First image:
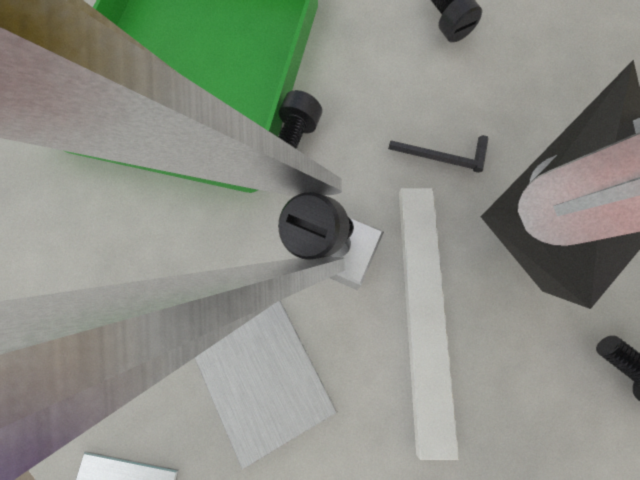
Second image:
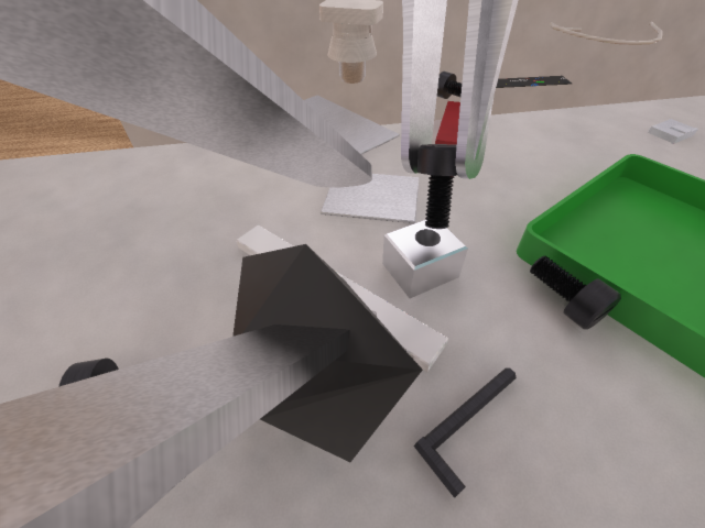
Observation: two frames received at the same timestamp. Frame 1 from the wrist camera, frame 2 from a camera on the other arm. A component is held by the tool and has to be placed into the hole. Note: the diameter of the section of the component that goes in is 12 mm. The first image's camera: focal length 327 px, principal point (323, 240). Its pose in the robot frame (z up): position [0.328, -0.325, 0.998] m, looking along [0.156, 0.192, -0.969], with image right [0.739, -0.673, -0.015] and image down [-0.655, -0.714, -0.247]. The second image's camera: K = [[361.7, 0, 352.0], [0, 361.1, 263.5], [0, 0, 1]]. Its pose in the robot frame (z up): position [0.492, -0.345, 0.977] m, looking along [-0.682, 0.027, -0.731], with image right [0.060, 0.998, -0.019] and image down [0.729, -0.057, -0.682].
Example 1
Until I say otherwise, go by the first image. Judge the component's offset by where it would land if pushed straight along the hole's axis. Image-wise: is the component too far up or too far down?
Too far up
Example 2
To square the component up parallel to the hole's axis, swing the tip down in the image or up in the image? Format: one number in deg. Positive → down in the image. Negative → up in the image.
15
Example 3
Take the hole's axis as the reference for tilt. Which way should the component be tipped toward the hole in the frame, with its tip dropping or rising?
dropping
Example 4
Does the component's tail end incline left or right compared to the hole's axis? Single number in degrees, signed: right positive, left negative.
-21
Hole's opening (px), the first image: (336, 243)
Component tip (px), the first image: (341, 227)
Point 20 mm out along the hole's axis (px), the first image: (337, 232)
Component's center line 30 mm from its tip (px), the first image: (315, 226)
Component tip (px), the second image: (436, 226)
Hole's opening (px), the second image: (427, 237)
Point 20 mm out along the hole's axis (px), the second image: (433, 206)
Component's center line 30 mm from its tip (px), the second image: (442, 162)
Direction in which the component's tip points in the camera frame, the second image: [-0.01, 0.93, 0.37]
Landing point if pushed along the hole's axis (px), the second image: (433, 243)
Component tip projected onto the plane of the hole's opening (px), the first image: (340, 234)
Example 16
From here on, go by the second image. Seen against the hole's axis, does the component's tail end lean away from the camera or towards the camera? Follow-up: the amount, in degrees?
Away, 25°
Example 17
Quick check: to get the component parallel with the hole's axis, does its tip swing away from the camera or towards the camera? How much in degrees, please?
Away, 25°
